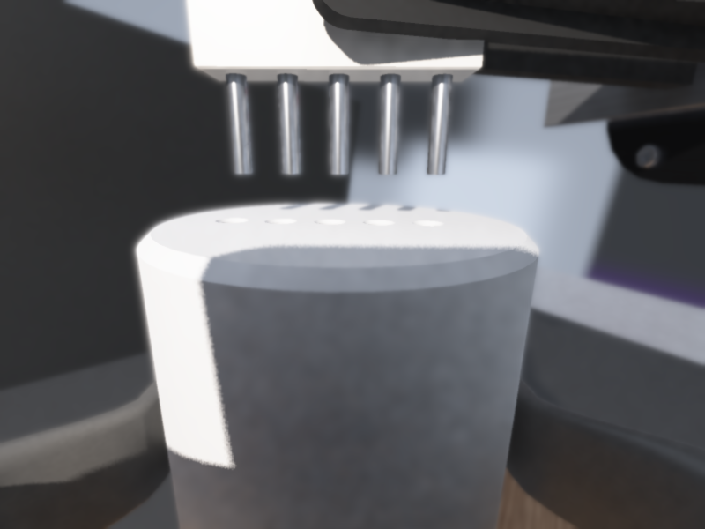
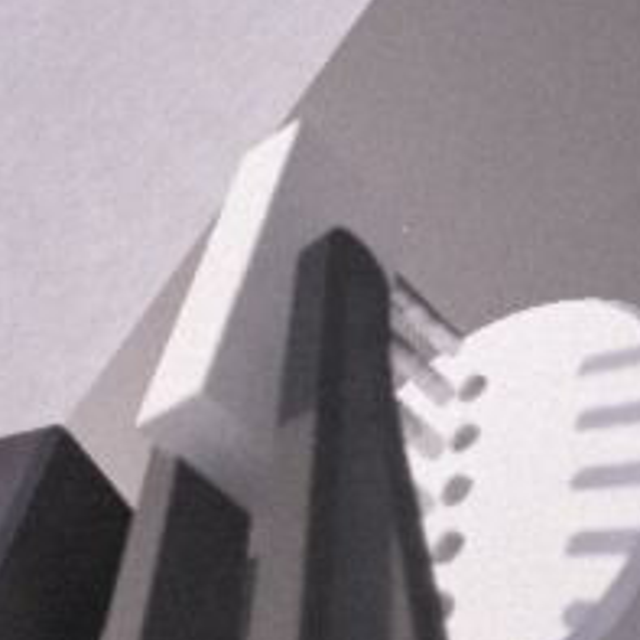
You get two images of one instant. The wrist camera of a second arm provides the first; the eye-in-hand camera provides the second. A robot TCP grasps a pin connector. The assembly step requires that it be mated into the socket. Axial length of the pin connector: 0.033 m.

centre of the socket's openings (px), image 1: [329, 221]
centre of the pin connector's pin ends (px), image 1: [339, 174]
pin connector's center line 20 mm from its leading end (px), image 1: [338, 37]
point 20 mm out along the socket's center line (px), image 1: [329, 87]
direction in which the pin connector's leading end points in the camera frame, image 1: [-0.01, 0.96, 0.27]
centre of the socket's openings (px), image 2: [457, 488]
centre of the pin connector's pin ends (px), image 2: [436, 450]
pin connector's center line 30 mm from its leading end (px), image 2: [246, 276]
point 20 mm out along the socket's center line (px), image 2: [340, 383]
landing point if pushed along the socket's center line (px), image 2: [478, 488]
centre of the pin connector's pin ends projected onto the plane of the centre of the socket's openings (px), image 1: [339, 219]
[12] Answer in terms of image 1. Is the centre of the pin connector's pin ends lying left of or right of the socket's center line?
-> right
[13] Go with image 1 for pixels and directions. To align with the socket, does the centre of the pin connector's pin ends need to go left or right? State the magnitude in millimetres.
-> left, 1.6 mm
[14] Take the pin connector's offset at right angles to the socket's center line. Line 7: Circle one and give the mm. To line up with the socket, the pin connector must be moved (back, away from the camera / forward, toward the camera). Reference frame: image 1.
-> Forward, toward the camera, 3.2 mm
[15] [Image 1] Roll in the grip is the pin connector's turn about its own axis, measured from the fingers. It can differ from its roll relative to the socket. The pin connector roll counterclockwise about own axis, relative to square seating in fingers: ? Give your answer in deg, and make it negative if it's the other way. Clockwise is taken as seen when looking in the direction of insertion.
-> -12
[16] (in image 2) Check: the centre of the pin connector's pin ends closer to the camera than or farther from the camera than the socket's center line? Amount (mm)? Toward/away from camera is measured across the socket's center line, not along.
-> closer, 3.2 mm
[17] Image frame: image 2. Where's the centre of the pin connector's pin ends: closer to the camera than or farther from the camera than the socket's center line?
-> closer
